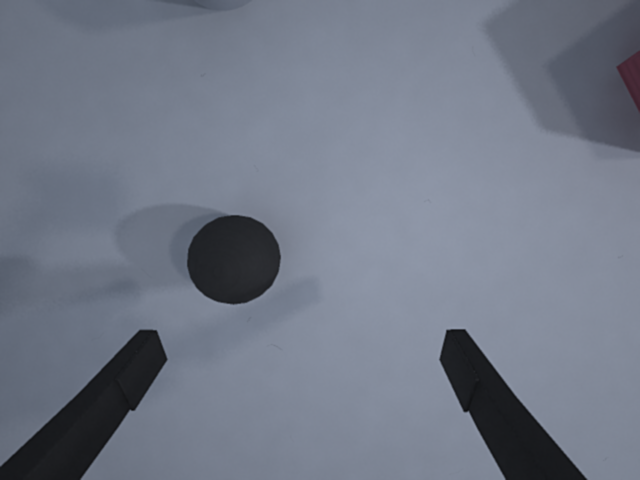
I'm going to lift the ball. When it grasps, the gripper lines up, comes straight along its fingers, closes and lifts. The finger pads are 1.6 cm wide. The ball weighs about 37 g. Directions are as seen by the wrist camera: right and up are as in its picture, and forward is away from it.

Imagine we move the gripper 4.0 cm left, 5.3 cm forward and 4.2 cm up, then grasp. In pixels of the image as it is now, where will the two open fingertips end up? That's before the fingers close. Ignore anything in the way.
(148, 237) and (331, 235)

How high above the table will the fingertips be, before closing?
1.5 cm

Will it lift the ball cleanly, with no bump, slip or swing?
Yes.

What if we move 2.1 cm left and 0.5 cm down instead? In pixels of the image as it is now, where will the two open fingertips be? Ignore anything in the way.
(110, 357) and (388, 357)

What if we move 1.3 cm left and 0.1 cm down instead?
(129, 348) and (408, 348)

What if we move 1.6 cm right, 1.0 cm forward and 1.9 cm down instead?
(213, 380) and (468, 381)
